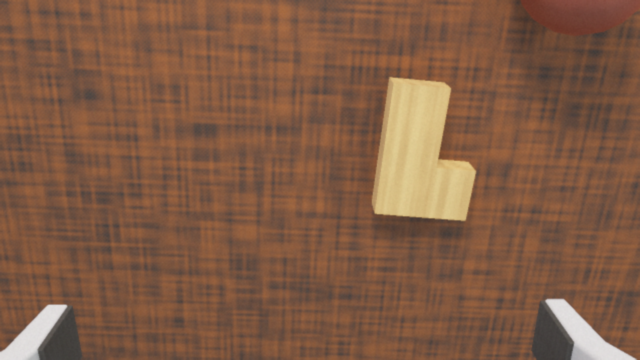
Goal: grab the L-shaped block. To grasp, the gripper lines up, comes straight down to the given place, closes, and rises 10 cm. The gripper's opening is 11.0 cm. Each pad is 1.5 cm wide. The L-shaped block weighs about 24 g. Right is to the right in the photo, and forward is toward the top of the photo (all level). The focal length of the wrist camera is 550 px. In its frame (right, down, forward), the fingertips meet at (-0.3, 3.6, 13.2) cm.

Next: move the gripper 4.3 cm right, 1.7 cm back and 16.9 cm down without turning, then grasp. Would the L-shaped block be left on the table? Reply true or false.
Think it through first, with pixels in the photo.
Open fingertips: (284, 161) and (488, 159)
Their height above the table: 0.9 cm
Way in: clear.
The fingers overlap it by 0.6 cm from their tips.
Width at the pads: 5.1 cm
Once gripped, the pads press on it about 5° from head-on.
Weight: about 24 g
Center of mass: (417, 158), 0.3 cm horizontally from the middle of where it's gripped
The pads can hold that.
Answer: false

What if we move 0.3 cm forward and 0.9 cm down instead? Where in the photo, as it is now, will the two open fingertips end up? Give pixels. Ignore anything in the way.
(89, 299) and (523, 294)

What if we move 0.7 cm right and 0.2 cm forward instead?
(105, 323) and (564, 317)
